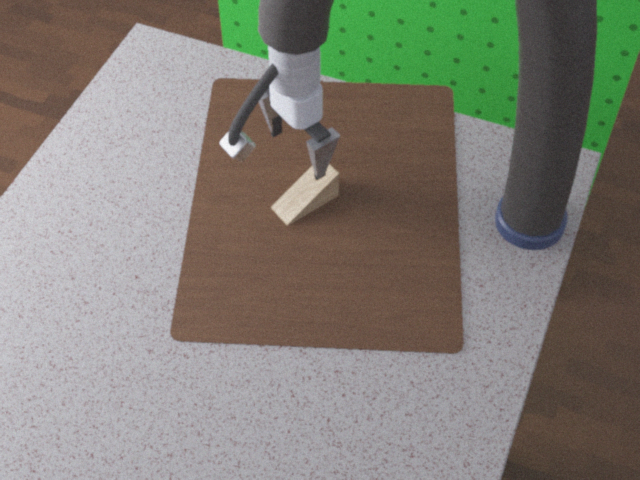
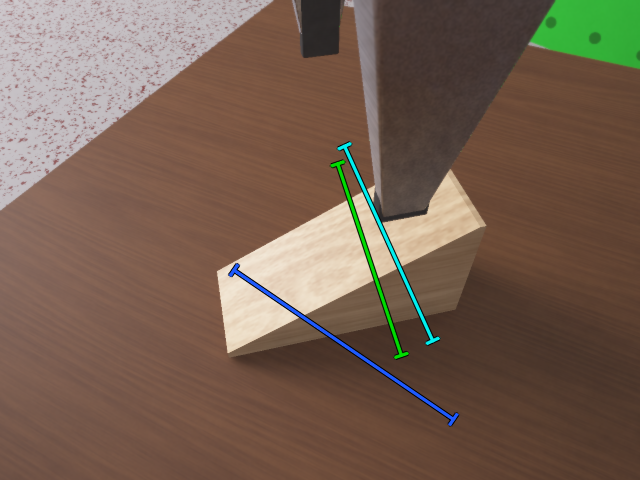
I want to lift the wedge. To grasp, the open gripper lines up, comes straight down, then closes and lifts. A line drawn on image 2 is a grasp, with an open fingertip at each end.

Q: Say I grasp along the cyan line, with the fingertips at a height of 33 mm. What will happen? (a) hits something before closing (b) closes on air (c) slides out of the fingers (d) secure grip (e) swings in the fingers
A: d
